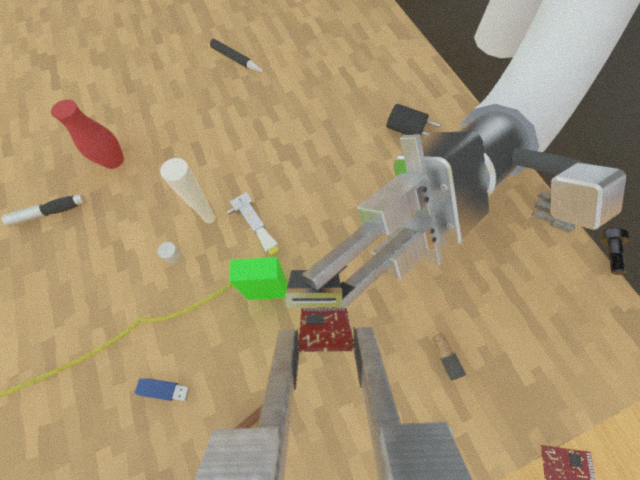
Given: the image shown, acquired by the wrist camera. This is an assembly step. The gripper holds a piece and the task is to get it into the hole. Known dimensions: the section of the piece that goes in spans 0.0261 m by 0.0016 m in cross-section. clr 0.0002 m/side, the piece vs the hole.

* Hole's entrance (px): (314, 300)
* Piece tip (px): (324, 308)
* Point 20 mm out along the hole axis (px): (313, 316)
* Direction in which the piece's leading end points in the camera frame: [-0.02, -0.27, 0.96]
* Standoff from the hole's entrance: 0.011 m
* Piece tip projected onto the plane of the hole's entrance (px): (323, 300)
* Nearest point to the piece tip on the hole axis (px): (313, 308)

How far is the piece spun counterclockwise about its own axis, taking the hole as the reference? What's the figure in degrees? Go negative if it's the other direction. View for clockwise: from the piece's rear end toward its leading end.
-1

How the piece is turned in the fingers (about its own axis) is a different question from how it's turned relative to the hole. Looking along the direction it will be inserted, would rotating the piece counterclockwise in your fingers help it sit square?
Yes

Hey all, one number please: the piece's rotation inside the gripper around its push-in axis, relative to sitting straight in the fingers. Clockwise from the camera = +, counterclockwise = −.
2°

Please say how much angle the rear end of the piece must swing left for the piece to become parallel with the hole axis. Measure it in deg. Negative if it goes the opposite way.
1
